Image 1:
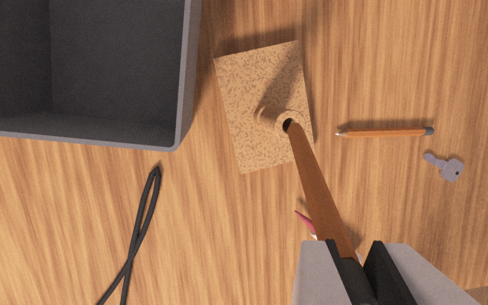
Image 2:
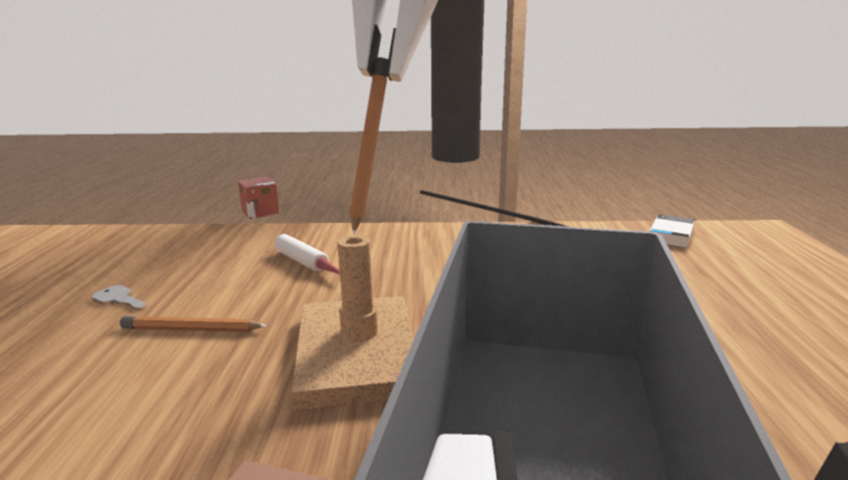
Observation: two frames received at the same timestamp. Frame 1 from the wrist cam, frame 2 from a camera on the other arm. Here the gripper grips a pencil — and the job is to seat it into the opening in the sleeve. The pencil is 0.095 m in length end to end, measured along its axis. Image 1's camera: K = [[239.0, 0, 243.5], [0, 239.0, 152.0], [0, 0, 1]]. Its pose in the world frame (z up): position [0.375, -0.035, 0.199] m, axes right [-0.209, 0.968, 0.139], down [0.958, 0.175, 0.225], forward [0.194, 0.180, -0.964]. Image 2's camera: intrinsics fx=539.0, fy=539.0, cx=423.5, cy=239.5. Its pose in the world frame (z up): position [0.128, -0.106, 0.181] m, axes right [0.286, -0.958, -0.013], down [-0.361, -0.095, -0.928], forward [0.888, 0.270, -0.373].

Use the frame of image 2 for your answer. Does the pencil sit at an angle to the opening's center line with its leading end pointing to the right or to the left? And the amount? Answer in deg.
13° left

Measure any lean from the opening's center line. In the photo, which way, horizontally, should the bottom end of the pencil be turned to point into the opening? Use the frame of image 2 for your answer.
Right

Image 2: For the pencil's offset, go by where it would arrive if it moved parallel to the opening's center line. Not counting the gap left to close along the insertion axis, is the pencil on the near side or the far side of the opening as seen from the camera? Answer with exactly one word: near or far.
near

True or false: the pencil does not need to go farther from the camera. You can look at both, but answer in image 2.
False

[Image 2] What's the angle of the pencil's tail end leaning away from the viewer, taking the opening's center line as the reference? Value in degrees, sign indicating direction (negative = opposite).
15
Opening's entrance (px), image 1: [290, 125]
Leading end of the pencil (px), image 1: [292, 121]
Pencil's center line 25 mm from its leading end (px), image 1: [299, 143]
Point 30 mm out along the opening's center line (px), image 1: [312, 133]
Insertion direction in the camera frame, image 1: [-0.14, -0.23, 0.96]
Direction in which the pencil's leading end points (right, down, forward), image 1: [0.04, -0.51, 0.86]
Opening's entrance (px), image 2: [353, 240]
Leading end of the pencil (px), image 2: [353, 234]
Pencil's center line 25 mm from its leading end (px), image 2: [361, 189]
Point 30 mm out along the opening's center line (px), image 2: [349, 188]
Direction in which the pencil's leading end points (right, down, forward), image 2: [-0.18, 0.98, 0.09]
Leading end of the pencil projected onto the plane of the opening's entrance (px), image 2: [353, 242]
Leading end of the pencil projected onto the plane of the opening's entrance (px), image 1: [289, 120]

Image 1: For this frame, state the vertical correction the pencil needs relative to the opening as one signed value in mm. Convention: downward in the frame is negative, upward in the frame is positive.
-2.3 mm

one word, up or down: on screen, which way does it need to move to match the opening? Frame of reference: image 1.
down
